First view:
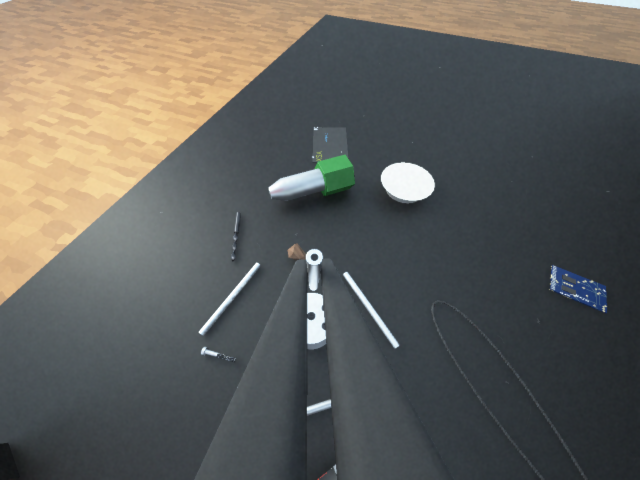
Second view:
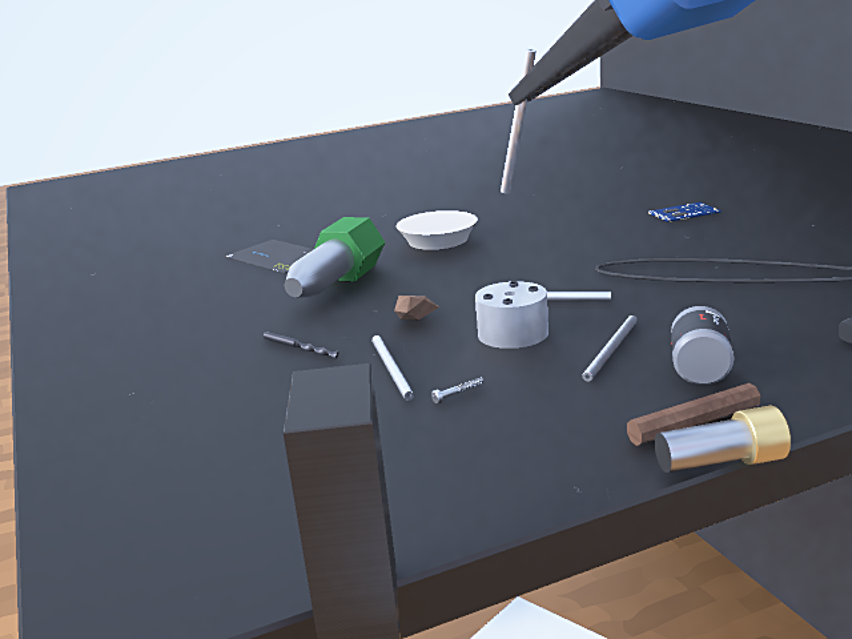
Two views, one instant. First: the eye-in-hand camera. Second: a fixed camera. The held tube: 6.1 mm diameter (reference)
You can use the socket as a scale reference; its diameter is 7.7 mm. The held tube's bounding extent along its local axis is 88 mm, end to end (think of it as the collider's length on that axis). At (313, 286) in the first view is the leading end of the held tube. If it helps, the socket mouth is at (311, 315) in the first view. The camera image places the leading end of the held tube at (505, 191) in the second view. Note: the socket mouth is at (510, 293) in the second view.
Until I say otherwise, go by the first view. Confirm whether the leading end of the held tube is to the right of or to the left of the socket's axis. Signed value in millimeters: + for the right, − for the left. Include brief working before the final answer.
Bottom at (313, 286), socket at (311, 315)
Gap along the axis ≈ 66.0 mm
Pushed straight in, it lands at (314, 313)
Its miss has a component of 3.7 px to the right
Scale that way ≈ 1.1 px/mm
Offset = 3.7 / 1.1 = 3.4 mm
Answer: 3.4
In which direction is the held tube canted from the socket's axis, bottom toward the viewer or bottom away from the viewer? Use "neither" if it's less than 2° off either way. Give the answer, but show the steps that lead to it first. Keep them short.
If it were straight, the held tube would be seen about 22° from end-on
It's seen about 7° from end-on
Its tail end leans 22 - 7 = 15° toward the viewer, so its bottom points away from the viewer
Answer: away
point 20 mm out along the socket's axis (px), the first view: (310, 309)
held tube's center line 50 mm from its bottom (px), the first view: (314, 274)
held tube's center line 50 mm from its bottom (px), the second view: (519, 113)
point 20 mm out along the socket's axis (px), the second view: (508, 263)
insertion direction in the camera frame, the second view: [0.09, 0.92, 0.38]
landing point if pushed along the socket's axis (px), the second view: (511, 291)
